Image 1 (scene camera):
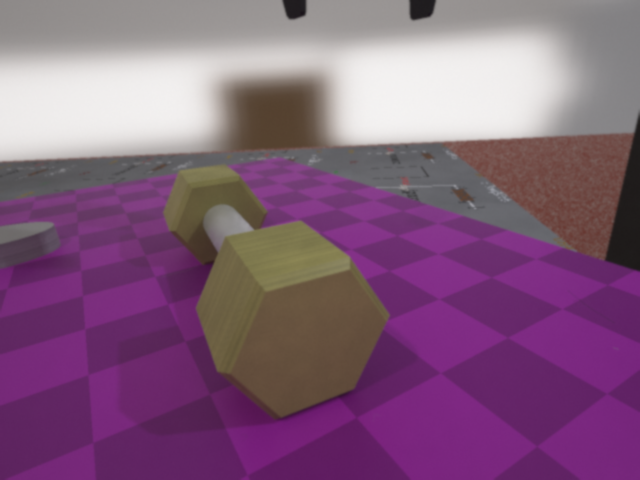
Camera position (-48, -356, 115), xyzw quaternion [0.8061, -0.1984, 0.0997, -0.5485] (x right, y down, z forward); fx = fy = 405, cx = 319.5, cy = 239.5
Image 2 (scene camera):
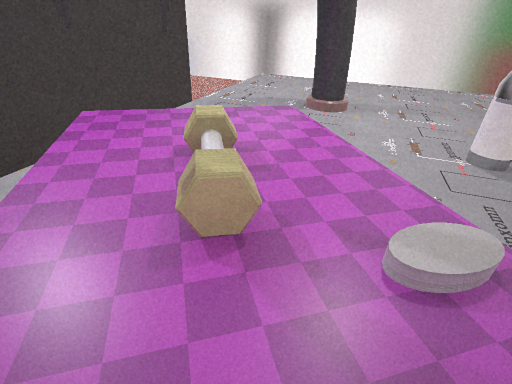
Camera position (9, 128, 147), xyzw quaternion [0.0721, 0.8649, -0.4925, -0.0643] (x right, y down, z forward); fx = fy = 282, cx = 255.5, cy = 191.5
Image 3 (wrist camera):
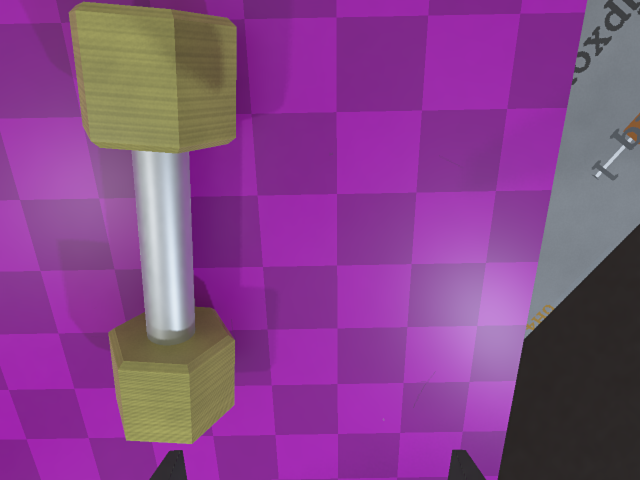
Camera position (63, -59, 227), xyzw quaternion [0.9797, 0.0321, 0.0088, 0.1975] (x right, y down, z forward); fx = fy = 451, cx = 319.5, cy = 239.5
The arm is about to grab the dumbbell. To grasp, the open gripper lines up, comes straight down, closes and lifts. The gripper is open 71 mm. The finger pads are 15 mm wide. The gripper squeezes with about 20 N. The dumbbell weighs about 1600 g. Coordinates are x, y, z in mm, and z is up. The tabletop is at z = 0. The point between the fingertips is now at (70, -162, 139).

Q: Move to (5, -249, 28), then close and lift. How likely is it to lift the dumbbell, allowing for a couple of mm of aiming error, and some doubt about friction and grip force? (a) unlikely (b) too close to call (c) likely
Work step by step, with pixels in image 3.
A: Open fingertips: (129, 406) and (255, 406)
Their height above the table: 28 mm
Way in: a finger hits the dumbbell at (120, 412).
Answer: a
